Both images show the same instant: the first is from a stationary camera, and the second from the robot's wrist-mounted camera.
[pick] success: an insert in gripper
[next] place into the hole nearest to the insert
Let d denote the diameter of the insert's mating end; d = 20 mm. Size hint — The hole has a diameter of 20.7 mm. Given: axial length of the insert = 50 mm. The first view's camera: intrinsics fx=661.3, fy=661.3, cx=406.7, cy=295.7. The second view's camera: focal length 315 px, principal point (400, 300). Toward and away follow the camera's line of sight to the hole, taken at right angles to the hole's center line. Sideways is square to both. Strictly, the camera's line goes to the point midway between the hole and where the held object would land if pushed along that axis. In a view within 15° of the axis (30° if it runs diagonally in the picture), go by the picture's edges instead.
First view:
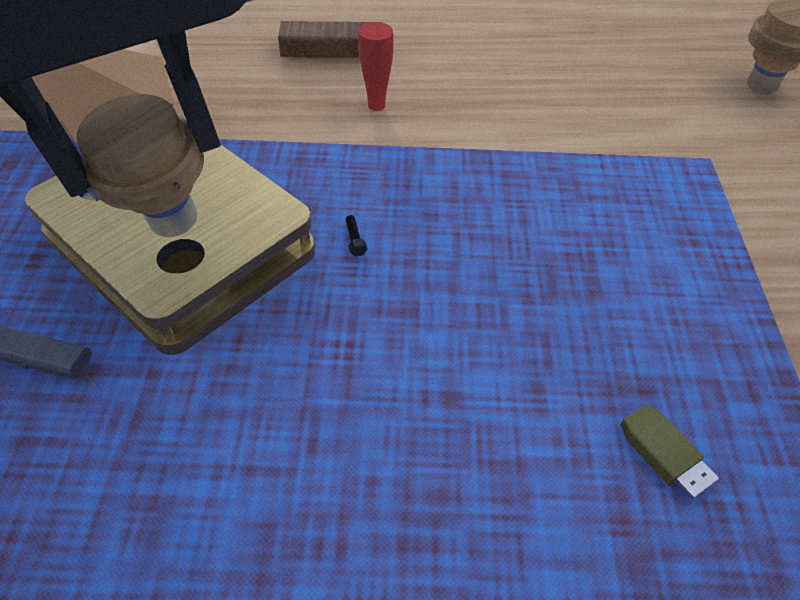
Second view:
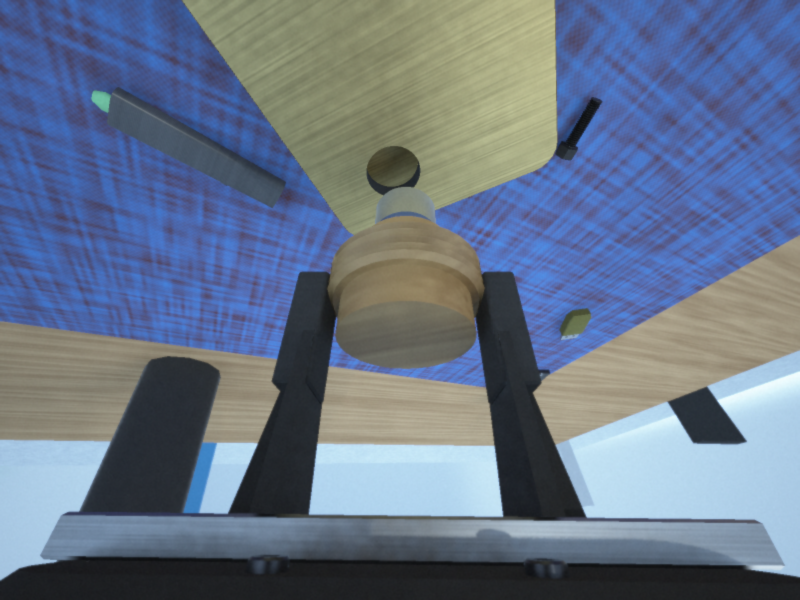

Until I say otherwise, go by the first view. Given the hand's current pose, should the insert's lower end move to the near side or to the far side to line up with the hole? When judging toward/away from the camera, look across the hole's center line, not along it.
Far side
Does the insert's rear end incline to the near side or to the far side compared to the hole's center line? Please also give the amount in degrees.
Near side, 3 degrees
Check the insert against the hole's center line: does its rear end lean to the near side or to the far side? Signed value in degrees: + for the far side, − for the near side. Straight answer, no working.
-3
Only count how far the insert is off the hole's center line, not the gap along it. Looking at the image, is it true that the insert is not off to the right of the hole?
No
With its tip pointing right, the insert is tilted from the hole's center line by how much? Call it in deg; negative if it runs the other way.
6
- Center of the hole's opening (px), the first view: (180, 255)
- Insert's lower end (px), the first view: (174, 219)
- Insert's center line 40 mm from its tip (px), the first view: (137, 147)
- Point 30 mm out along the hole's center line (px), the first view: (162, 205)
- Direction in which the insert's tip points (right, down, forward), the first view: [0.04, 0.56, 0.83]
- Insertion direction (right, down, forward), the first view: [-0.03, 0.63, 0.78]
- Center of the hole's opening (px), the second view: (393, 173)
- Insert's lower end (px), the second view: (405, 211)
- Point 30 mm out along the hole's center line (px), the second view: (400, 222)
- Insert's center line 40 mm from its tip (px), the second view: (405, 308)
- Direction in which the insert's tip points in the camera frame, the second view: [0.01, -0.82, 0.58]
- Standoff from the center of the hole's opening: 22.5 mm
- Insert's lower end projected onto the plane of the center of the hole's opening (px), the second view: (399, 175)
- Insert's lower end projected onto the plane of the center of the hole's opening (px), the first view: (186, 256)
